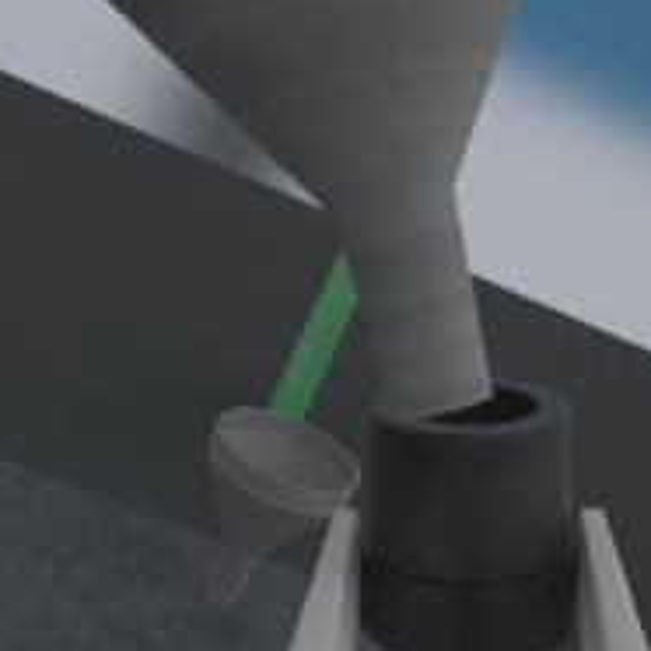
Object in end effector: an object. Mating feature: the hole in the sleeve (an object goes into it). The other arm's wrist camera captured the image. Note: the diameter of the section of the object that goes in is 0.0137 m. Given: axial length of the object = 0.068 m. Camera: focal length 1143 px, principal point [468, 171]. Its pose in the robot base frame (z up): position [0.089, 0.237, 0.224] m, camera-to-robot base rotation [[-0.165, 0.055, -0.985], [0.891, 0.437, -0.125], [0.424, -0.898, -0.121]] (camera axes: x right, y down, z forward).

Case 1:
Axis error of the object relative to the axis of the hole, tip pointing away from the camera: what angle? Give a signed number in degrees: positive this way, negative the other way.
-11
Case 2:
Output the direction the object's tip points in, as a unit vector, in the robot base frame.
[0.09, 0.65, -0.76]
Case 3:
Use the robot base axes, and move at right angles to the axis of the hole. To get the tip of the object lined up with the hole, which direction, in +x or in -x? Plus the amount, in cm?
1.64 cm -x
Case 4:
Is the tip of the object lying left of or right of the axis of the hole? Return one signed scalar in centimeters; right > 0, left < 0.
-0.32
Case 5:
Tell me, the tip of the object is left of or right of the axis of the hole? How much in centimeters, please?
0.32 cm left
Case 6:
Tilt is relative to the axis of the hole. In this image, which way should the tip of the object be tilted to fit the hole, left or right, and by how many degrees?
Left, 15 degrees
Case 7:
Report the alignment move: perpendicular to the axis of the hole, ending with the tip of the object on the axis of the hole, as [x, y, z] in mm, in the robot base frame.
[-16.4, 0.0, 0.8]
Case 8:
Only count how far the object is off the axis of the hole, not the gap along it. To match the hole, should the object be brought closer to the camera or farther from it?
Farther
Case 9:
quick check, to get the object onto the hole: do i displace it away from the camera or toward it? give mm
away from the camera, 16.1 mm
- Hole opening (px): [470, 403]
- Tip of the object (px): [443, 406]
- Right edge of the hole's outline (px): [539, 404]
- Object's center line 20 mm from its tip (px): [399, 227]
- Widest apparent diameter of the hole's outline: 138 px
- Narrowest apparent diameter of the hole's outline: 42 px
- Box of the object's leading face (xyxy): [394, 393, 491, 420]
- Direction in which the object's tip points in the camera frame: [0.24, 0.97, -0.08]
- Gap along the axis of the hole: 0.46 cm
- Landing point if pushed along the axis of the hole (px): [442, 448]
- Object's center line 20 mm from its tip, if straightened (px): [445, 223]
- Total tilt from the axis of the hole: 18°
